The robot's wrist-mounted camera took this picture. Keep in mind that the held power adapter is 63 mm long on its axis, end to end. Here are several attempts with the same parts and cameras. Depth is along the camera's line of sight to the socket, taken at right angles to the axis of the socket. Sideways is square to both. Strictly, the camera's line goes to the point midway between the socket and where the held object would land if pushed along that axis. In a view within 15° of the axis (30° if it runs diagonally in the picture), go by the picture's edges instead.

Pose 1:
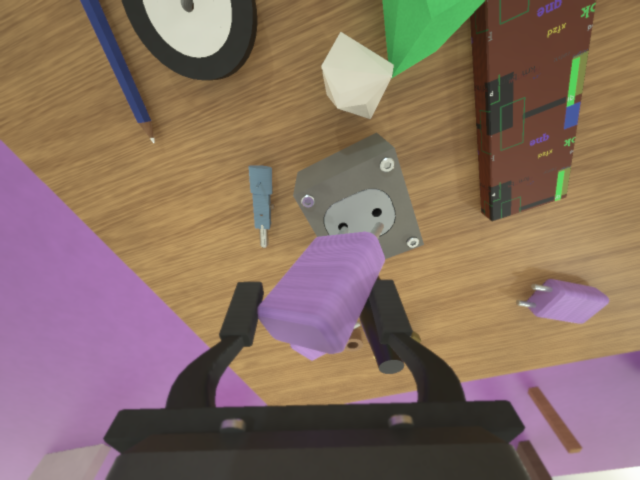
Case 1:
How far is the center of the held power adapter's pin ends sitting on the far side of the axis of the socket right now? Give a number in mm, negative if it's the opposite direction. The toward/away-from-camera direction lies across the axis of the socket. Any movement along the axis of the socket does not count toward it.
-0.2
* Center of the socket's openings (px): [359, 219]
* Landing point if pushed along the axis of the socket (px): [359, 219]
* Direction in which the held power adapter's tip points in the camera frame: [0.47, -0.58, 0.66]

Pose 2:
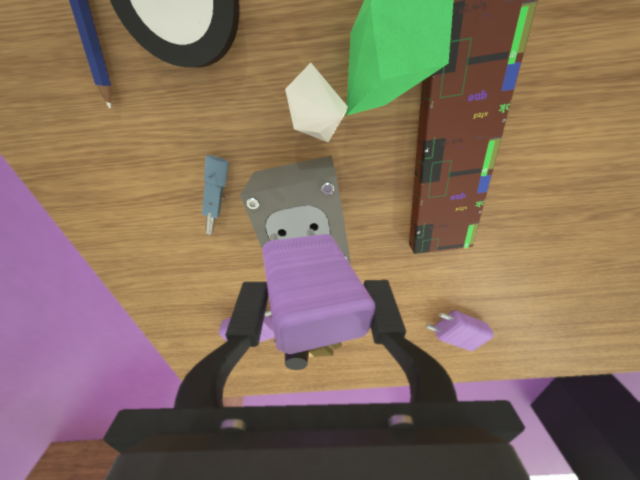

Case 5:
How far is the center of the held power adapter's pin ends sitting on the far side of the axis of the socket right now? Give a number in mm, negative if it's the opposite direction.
-5.3
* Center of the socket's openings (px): [297, 230]
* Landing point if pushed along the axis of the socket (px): [294, 221]
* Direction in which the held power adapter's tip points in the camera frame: [-0.27, -0.50, 0.82]

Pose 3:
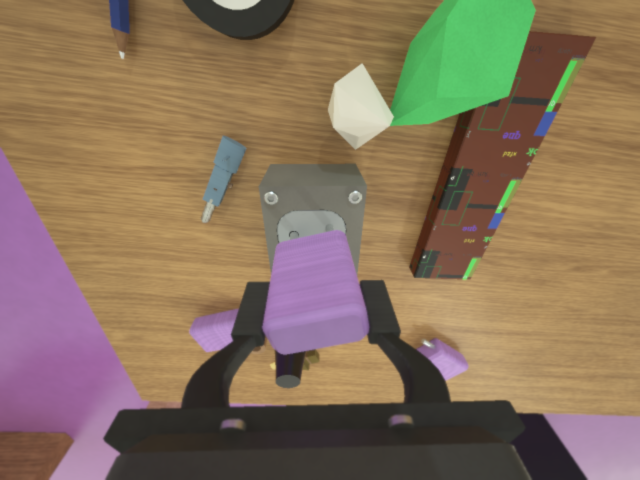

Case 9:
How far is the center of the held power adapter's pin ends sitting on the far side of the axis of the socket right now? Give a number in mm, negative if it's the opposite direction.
-3.3
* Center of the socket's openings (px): [311, 234]
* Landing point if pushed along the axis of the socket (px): [311, 229]
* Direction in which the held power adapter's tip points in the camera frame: [-0.06, -0.55, 0.84]

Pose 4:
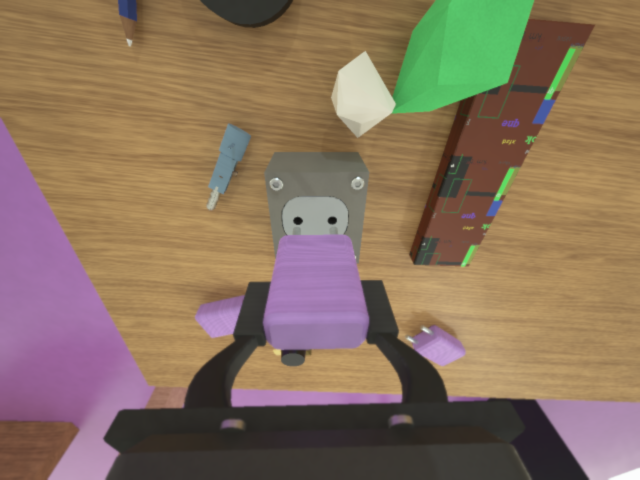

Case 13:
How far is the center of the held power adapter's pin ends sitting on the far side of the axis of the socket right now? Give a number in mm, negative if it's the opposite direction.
0.0
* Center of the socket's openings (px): [315, 220]
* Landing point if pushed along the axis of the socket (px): [315, 220]
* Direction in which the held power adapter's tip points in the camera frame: [-0.02, -0.56, 0.83]
